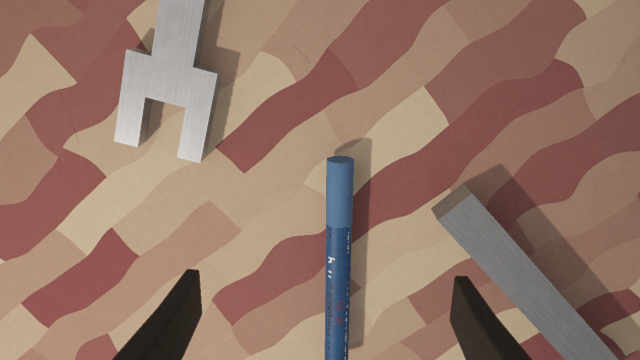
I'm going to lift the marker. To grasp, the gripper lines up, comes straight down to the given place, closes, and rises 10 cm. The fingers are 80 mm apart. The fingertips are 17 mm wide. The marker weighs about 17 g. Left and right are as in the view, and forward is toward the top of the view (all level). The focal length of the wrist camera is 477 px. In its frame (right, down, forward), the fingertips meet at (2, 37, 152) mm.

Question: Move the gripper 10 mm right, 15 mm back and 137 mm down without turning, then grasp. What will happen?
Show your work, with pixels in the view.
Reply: Open fingertips: (277, 193) and (410, 196)
Their height above the table: 7 mm
Way in: clear.
The fingers overlap it by 10 mm from their tips.
Width at the pads: 15 mm
Once gripped, the pads press on it head-on.
Weight: about 17 g
Center of mass: (338, 265), 47 mm horizontally from the middle of where it's gripped
The pads can hold that.
Answer: It's held firmly, and lifts cleanly.
